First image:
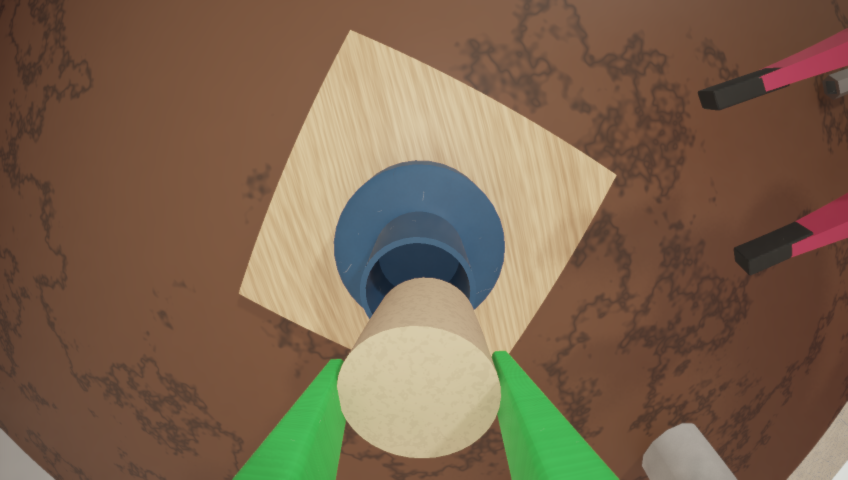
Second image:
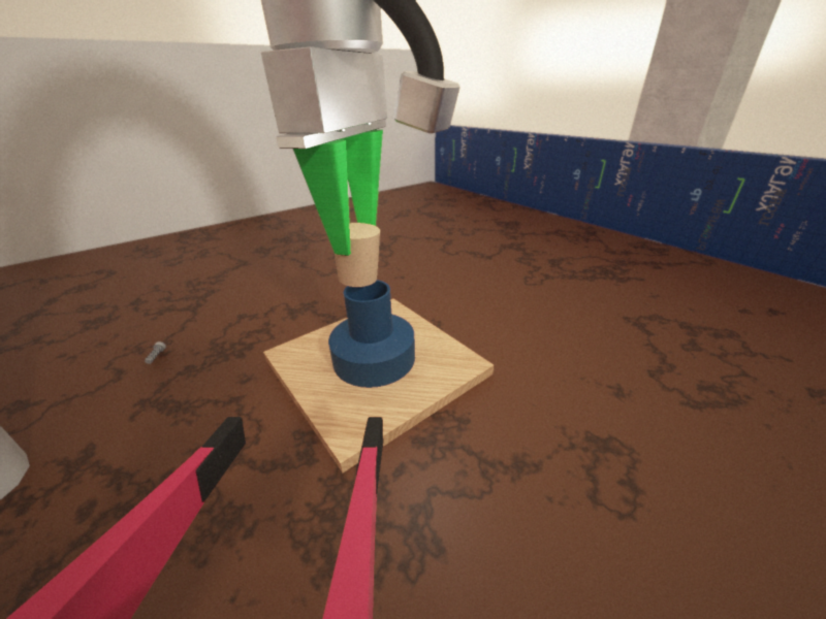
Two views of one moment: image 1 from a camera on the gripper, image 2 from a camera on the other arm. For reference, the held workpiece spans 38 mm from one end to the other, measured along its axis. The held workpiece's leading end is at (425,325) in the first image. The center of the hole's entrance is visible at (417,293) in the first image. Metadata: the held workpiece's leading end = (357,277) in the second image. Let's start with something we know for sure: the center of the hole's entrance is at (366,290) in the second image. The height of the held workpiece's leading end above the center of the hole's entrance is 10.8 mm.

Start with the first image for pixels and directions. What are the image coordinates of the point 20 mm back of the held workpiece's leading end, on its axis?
(422,358)
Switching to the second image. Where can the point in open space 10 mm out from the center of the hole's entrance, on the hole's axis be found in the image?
(365,278)
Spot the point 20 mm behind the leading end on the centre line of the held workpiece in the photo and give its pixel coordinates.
(356,253)
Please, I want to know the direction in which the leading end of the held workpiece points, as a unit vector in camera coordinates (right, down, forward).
[-0.05, 0.85, 0.52]
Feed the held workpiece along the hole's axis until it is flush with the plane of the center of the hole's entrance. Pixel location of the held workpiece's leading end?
(359,290)
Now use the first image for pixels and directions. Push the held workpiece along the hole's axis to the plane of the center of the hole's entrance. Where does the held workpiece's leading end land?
(425,309)
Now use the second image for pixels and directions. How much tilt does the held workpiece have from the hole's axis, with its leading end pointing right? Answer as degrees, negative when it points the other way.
-4
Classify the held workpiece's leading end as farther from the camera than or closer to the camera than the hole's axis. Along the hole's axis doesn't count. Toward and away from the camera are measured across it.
Farther
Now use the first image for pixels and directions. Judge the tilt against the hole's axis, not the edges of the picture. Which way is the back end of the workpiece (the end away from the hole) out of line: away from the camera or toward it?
Toward it
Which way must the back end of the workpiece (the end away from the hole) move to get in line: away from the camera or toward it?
Away from the camera
